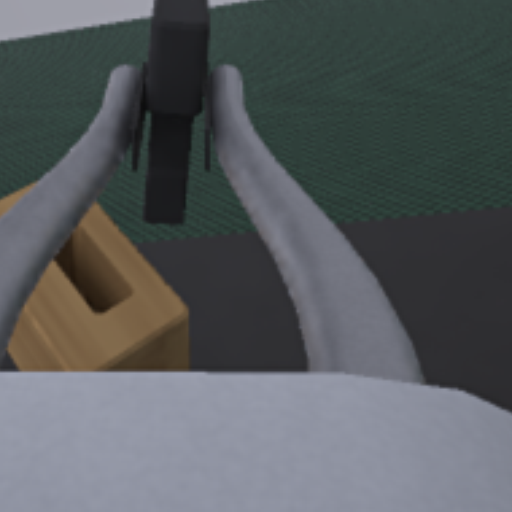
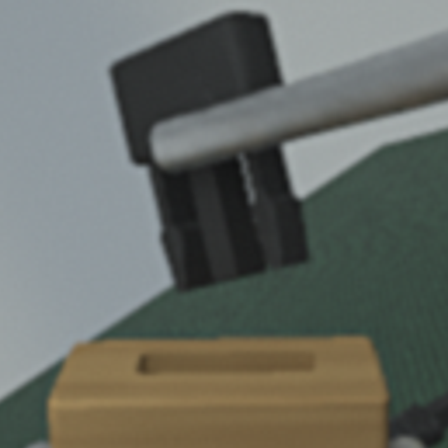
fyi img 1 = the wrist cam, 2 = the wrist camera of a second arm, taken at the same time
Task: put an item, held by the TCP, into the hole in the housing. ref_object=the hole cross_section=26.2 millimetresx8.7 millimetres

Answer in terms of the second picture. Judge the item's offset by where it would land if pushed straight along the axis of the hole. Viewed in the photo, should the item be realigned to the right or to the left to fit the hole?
Left
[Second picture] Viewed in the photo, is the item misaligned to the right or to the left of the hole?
Right
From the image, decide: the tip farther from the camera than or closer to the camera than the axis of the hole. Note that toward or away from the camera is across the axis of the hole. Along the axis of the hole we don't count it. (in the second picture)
Farther
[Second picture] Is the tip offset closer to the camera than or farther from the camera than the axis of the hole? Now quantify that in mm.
18.5 mm farther
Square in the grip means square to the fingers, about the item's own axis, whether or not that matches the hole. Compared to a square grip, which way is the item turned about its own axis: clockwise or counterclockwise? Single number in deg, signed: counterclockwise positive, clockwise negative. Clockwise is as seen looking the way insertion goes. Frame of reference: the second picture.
1
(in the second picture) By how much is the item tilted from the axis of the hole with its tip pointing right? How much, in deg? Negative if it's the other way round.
12
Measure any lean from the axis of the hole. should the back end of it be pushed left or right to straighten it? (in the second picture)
right
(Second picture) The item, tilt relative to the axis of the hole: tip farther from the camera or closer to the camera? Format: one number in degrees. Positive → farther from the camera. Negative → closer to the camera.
-17
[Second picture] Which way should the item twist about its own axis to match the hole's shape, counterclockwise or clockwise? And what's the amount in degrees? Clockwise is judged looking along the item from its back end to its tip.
37° counterclockwise
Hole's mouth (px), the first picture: (80, 259)
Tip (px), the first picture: (164, 196)
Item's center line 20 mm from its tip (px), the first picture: (172, 101)
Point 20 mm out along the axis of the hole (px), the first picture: (73, 184)
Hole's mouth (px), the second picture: (226, 362)
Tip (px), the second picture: (242, 278)
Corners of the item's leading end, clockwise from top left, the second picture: (175, 294), (282, 268), (312, 261), (206, 287)
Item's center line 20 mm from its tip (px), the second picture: (213, 157)
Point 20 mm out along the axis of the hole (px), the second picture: (223, 230)
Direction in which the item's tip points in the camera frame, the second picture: [0.23, 0.97, -0.04]
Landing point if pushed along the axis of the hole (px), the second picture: (243, 320)
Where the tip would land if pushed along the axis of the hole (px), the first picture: (165, 221)
